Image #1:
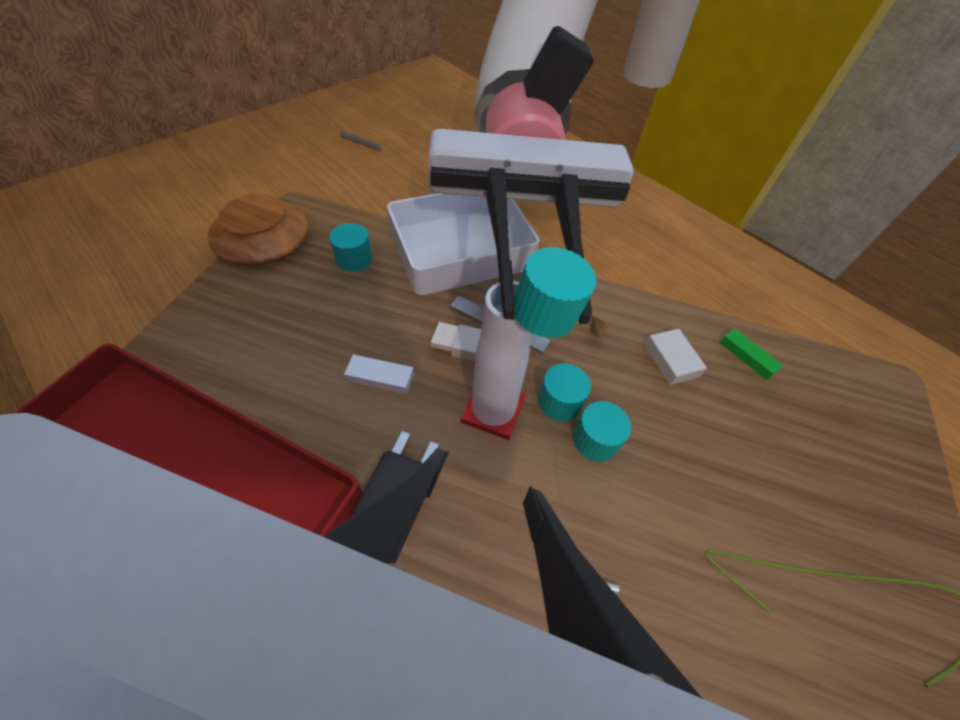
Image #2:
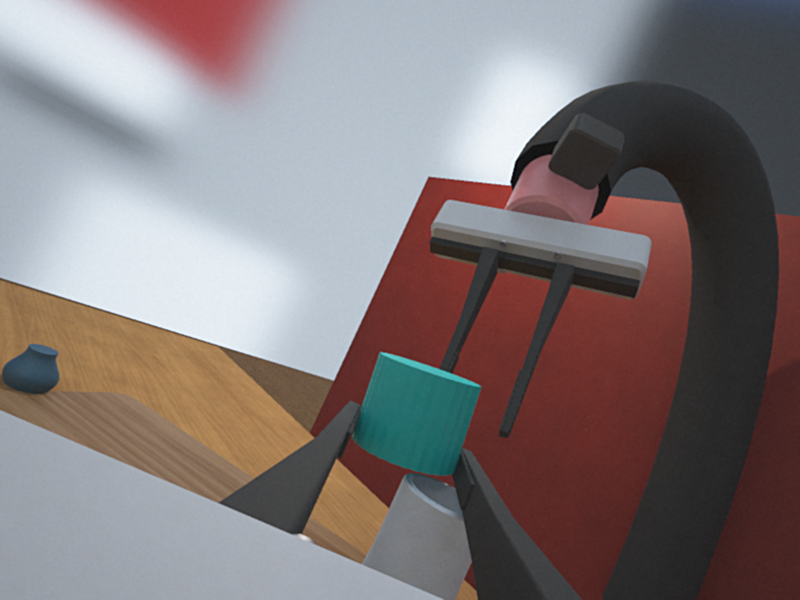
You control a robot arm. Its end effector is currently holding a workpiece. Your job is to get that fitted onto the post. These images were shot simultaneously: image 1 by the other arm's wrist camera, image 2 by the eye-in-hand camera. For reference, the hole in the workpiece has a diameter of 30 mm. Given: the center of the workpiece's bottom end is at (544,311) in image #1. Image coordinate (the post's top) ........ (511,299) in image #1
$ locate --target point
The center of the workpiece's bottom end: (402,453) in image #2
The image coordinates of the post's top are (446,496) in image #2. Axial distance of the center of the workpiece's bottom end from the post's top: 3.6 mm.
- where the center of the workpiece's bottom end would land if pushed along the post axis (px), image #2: (398,463)
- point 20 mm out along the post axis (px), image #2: (474,435)
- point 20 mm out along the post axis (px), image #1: (516,272)
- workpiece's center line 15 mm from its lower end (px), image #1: (552,292)
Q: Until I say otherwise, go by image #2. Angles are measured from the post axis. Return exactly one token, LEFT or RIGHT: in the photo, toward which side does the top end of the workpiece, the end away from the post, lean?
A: LEFT
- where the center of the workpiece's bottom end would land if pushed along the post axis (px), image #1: (543,315)
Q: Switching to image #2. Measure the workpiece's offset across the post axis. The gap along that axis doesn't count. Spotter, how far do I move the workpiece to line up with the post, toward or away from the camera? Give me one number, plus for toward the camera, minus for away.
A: +9 mm
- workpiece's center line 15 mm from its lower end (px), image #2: (417,408)
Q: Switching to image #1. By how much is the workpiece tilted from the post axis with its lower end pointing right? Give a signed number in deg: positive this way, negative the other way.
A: -6
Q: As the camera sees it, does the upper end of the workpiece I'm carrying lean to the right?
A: Yes
